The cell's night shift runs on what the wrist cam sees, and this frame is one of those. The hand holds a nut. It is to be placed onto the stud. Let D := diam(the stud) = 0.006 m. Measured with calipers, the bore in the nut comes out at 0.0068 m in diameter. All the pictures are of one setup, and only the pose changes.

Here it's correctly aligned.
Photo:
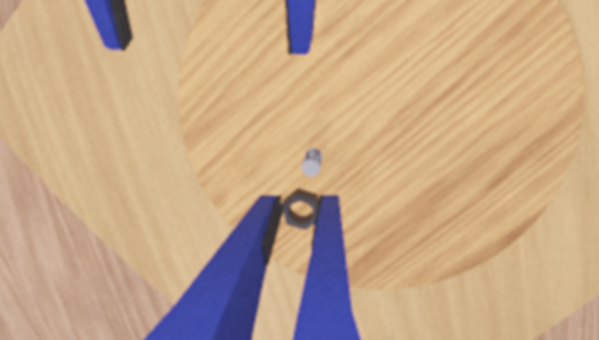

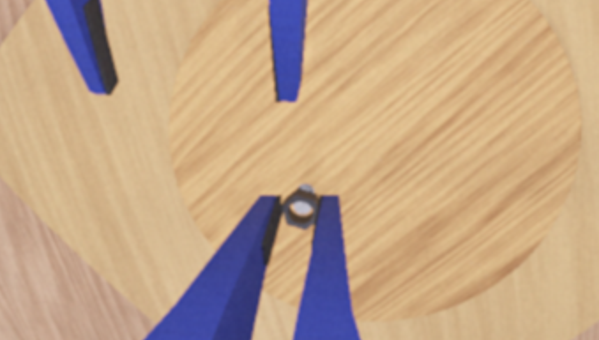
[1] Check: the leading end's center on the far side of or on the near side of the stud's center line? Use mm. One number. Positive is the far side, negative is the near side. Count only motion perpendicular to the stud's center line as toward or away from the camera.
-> -10
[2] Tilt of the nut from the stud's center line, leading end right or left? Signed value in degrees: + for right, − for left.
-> 0

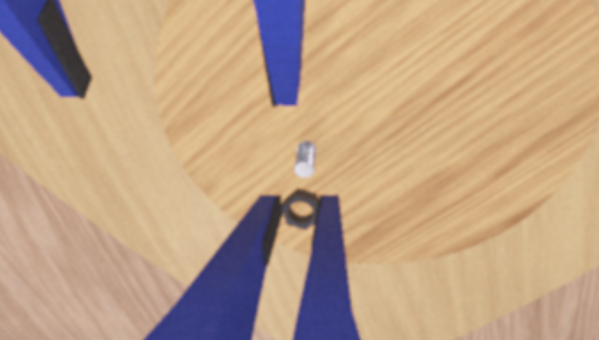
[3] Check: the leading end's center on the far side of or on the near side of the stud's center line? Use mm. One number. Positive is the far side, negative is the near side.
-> 2
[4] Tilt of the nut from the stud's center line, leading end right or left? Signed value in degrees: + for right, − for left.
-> 3

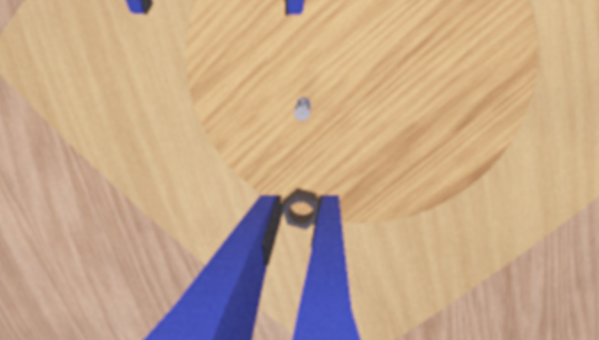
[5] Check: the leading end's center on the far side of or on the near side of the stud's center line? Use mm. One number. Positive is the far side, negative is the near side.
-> 2

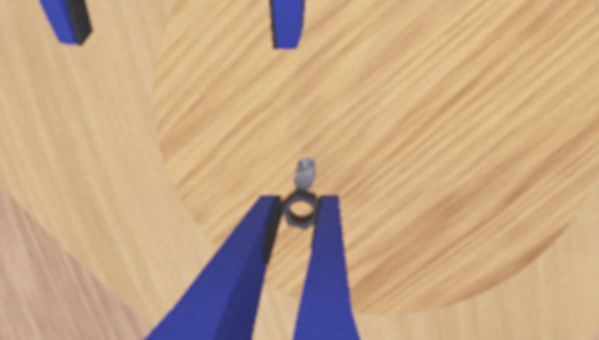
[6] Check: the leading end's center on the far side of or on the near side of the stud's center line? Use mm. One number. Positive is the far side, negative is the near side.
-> 7
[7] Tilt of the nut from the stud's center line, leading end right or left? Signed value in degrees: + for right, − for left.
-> -4

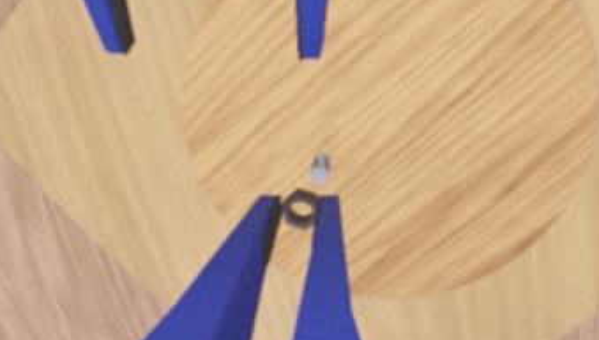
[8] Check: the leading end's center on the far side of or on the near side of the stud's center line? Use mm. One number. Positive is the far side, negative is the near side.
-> 1
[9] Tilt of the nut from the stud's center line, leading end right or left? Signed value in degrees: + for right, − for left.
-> 1
